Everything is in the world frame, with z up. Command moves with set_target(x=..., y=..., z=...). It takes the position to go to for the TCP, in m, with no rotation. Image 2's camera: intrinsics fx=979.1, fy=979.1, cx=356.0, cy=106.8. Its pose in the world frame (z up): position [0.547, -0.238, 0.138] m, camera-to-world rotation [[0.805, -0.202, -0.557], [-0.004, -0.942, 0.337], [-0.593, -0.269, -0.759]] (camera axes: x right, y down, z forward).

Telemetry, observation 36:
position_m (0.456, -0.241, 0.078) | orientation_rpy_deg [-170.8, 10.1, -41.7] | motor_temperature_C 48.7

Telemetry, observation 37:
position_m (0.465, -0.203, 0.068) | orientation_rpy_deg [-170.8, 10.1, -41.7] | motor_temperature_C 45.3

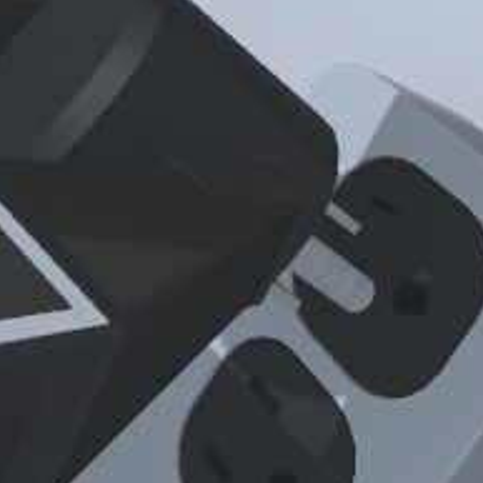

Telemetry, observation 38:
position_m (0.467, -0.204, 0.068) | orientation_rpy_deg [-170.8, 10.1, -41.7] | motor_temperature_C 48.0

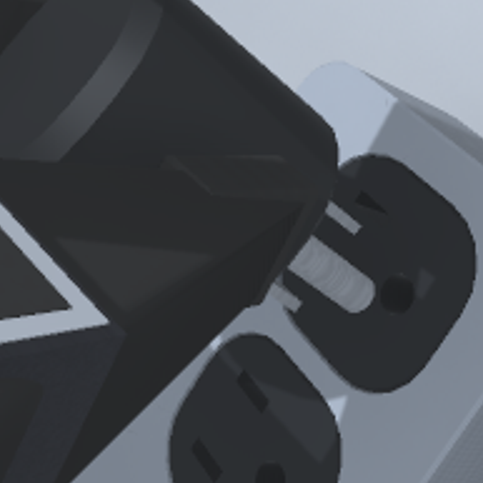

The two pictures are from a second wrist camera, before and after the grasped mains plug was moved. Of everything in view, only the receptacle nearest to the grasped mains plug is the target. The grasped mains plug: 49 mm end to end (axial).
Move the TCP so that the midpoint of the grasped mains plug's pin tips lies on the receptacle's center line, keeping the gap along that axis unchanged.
set_target(x=0.467, y=-0.202, z=0.068)
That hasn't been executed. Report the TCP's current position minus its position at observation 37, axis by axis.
(0.002, -0.001, 0.000)
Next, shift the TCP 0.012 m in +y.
set_target(x=0.467, y=-0.192, z=0.068)
